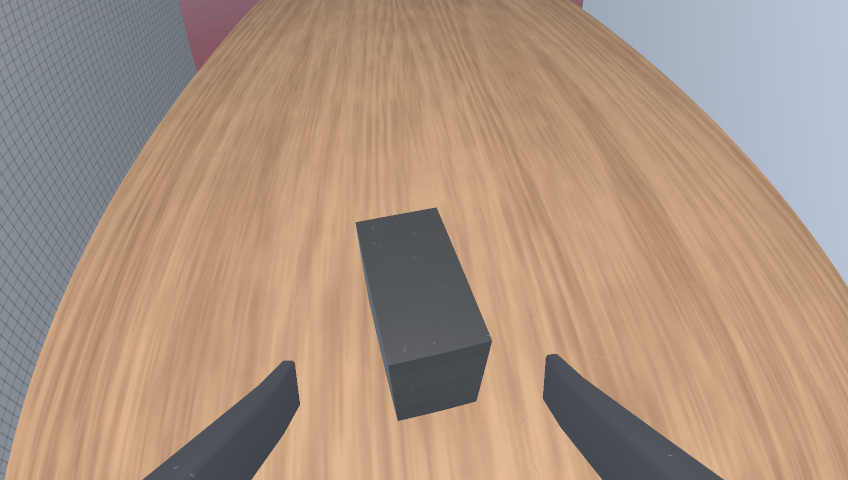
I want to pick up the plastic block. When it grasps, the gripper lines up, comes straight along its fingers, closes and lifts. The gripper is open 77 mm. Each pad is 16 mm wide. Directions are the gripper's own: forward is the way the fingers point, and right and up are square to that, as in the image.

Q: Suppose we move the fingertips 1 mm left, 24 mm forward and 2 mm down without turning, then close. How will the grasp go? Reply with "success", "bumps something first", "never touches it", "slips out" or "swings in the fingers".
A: slips out

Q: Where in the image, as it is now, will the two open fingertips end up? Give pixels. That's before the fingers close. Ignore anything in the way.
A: (312, 361) and (524, 356)

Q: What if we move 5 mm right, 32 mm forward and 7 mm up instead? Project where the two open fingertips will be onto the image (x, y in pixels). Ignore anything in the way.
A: (329, 330) and (533, 325)

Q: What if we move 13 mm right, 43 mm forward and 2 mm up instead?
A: (356, 333) and (546, 327)

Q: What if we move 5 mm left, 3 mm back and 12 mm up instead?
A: (273, 350) and (532, 346)

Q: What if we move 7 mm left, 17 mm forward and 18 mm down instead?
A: (295, 408) and (508, 405)

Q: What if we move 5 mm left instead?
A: (283, 383) and (530, 379)

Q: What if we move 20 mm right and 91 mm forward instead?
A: (382, 307) and (532, 302)
